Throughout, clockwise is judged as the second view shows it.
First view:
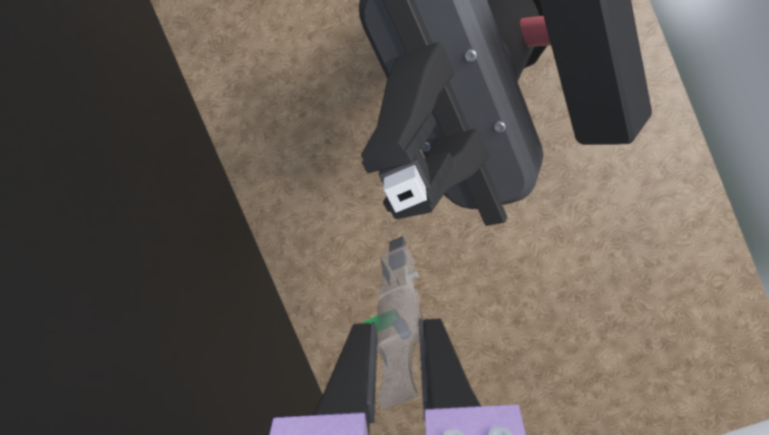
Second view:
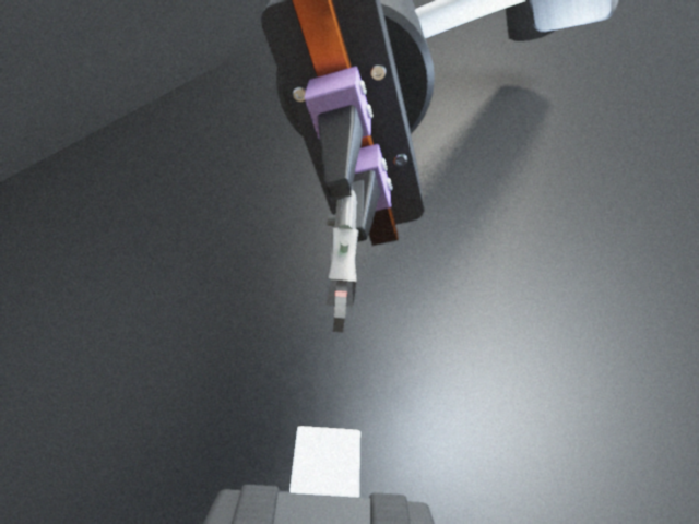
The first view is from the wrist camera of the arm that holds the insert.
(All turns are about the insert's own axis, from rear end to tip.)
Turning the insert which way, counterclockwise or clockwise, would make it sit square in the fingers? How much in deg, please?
counterclockwise, 21.5°
